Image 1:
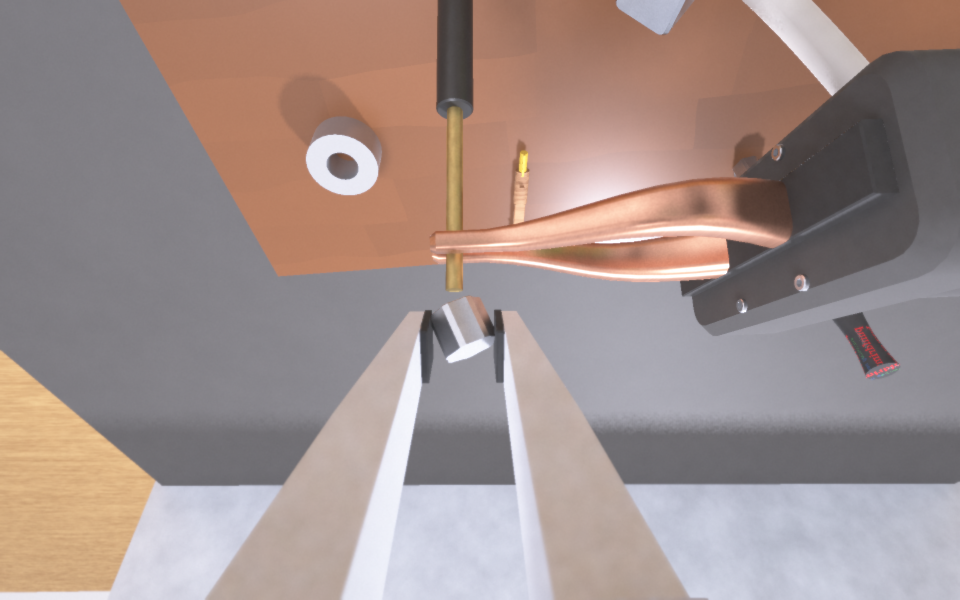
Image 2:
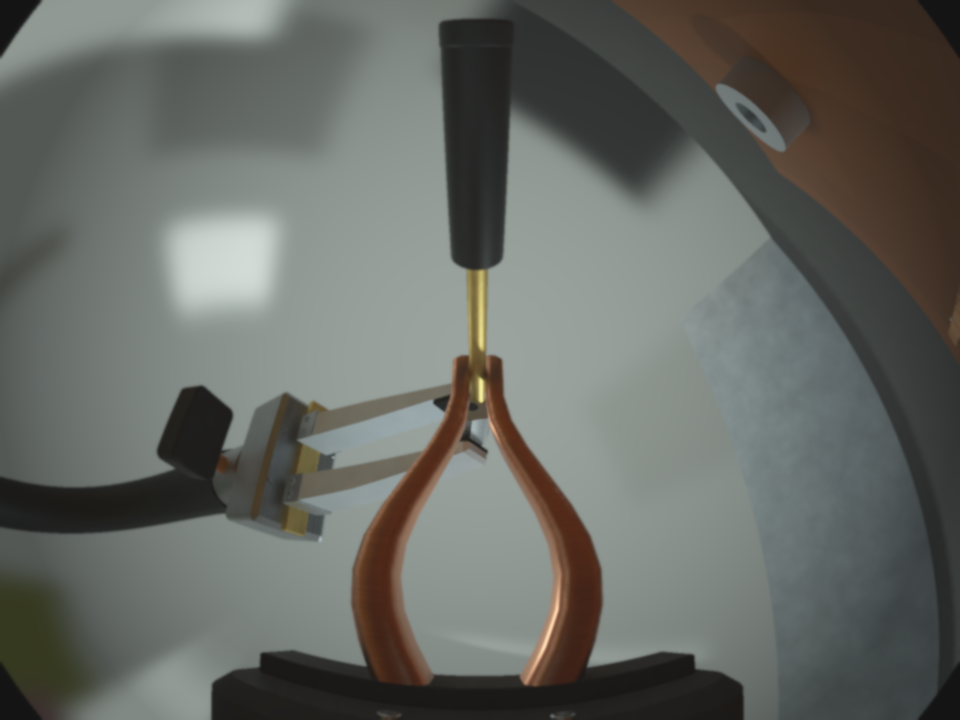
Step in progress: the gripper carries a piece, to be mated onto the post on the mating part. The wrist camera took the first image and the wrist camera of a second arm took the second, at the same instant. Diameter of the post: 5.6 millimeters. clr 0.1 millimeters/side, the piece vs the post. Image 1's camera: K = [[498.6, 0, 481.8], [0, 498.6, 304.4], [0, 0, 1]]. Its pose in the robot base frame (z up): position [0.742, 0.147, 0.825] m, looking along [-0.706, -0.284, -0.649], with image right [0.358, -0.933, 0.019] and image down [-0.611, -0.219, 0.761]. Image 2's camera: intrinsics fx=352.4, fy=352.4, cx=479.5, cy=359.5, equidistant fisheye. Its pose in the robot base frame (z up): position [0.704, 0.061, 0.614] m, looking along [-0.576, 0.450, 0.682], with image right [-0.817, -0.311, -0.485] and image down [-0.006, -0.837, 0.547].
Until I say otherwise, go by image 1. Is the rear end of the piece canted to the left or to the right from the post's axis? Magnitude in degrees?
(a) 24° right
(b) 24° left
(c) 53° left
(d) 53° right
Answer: a
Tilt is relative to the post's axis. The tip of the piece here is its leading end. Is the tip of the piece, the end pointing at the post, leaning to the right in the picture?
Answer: No
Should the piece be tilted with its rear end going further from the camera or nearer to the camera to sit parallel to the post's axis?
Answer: further
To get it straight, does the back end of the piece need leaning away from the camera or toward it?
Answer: Away from the camera
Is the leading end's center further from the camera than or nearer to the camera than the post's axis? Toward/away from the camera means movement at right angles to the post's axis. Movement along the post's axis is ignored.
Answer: nearer
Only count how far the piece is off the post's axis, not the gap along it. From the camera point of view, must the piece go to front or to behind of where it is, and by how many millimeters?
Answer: To behind, 2.7 mm
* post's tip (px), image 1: (454, 290)
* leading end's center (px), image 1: (454, 309)
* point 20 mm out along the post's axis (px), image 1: (454, 351)
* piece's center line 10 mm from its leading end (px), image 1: (466, 336)
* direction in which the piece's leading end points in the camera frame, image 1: [-0.41, -0.86, 0.29]
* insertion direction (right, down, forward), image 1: [-0.01, -0.98, 0.20]
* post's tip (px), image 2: (477, 397)
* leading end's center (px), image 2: (471, 406)
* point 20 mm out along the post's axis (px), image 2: (478, 421)
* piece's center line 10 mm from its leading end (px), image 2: (468, 425)
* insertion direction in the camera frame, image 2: [0.00, -0.62, -0.79]
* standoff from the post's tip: 6.9 mm
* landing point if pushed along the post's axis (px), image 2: (470, 397)
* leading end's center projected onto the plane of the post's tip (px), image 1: (454, 288)
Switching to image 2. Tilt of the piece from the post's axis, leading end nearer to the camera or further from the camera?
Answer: further
